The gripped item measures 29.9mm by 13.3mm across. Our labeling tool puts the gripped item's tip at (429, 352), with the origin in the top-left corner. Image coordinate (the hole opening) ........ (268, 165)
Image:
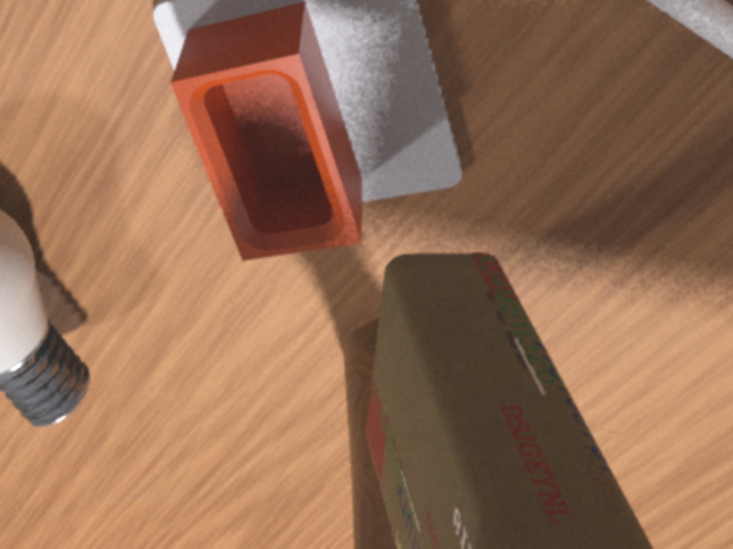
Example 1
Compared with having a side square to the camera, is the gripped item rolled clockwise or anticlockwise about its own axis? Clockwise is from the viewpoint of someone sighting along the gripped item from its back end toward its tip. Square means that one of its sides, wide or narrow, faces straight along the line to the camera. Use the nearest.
clockwise
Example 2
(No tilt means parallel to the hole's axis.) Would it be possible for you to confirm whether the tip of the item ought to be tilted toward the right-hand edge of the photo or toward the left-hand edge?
It ought to be tilted toward the right-hand edge.
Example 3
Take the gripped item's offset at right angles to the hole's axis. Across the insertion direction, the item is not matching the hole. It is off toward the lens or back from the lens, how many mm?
Toward the lens, 4.5 mm.
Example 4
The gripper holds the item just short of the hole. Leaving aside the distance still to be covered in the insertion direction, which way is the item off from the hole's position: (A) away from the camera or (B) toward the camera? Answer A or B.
B
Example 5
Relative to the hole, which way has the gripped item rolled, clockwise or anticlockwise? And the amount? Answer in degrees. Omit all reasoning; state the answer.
19 degrees clockwise
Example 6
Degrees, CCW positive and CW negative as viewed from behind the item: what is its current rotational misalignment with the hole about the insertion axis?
-19°
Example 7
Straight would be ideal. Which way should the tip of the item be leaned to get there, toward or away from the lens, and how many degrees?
Toward the lens, 5°
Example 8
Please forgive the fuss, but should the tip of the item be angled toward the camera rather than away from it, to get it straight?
Yes
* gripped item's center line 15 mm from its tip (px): (466, 448)
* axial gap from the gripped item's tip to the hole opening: 42.6 mm
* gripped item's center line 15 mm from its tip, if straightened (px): (435, 455)
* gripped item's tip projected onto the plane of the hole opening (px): (416, 150)
